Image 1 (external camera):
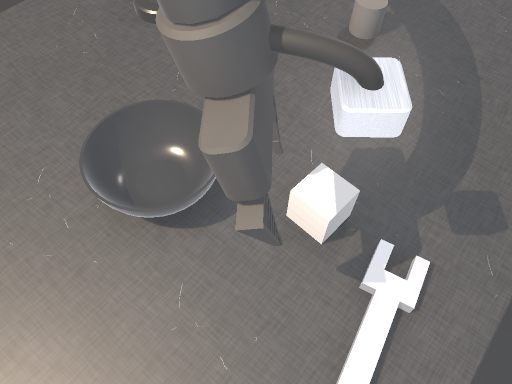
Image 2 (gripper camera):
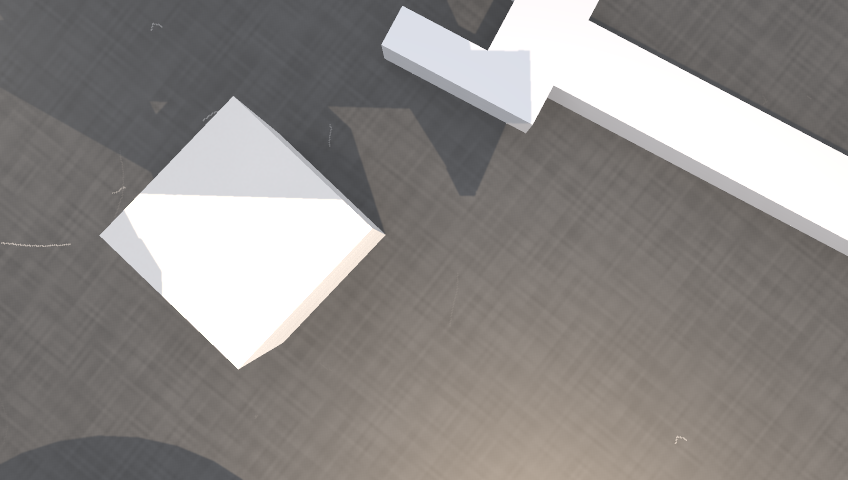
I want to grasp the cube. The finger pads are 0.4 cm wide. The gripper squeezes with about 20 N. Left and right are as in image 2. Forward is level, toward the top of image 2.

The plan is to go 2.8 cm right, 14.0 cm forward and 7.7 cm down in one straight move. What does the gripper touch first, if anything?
Nothing
